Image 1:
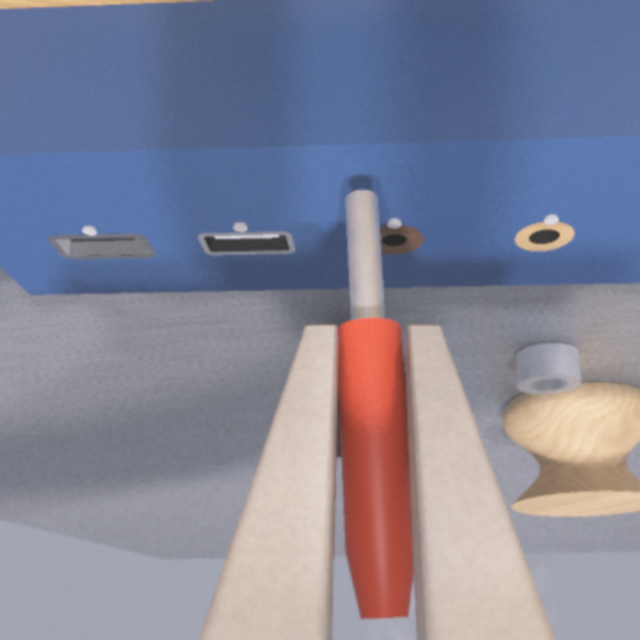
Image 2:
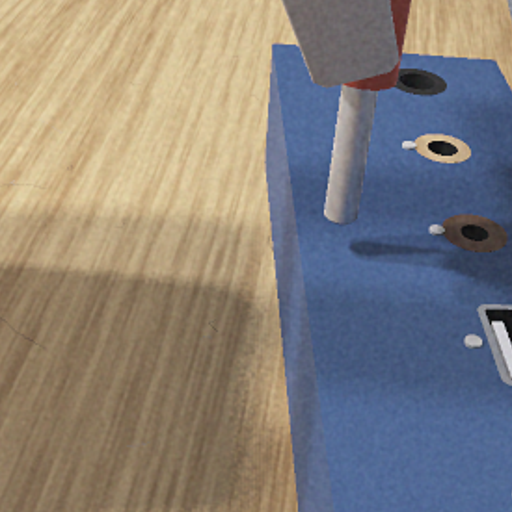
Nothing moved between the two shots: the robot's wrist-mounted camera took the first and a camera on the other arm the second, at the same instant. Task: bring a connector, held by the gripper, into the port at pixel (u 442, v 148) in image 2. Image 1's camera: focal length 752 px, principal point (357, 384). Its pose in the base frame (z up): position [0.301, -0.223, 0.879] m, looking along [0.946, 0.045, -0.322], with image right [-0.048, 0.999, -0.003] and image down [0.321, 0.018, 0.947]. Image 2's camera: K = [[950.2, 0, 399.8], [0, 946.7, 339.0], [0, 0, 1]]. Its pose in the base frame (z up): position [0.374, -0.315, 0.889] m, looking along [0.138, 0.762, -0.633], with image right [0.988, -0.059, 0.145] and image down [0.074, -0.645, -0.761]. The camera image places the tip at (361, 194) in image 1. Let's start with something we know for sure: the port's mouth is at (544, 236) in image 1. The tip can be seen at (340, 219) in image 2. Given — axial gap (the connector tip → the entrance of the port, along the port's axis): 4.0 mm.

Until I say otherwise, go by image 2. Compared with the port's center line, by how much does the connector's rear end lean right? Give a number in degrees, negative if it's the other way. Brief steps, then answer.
Tip at (340, 219)
10 mm back along its center line: (351, 143)
If it were straight, that would be at (349, 144)
The difference has a component of 1.8 px right
At about 8.87 px/mm, that's 1.8 / 8.87 = 0.2 mm
Its rear end leans asin(0.2 / 10) = 1° that way, so its tip points left
Final answer: 1

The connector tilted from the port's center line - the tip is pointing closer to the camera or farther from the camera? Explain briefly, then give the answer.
Tip at (340, 219)
10 mm back along its center line: (351, 143)
If it were straight, that would be at (349, 144)
The difference has a component of 2.3 px farther from the camera
At about 4.27 px/mm, that's 2.3 / 4.27 = 0.5 mm
Its rear end leans asin(0.5 / 10) = 3° that way, so its tip points closer to the camera
Final answer: Closer

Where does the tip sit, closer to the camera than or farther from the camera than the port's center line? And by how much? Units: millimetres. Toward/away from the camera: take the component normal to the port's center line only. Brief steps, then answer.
Image 2: tip at (340, 219), port at (442, 148)
Image 1: tip at (361, 194), port at (544, 236)
Let g be the gap along the axis, d the offset away from image 2's camera, and s the offset to the right in image 2
s ≈ -11.8 mm
In image 2 it looks -10.4 mm out along the axis: 0.89 g + 0.46 d + 0.02 s = -10.4
In image 1 it looks -21.4 mm across the axis (right is positive): 0.9 d - 0.44 s = -21.4
Solving: g = 3.9 mm, d = -29.5 mm
Final answer: Closer, 29.5 mm
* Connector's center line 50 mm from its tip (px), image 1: (384, 616)
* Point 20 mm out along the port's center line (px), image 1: (555, 364)
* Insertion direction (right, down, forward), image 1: [0.00, -0.95, 0.32]
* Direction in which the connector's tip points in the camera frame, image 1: [-0.05, -0.96, 0.29]
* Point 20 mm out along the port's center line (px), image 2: (468, 15)
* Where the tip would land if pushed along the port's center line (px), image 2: (336, 246)
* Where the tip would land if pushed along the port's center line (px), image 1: (361, 166)
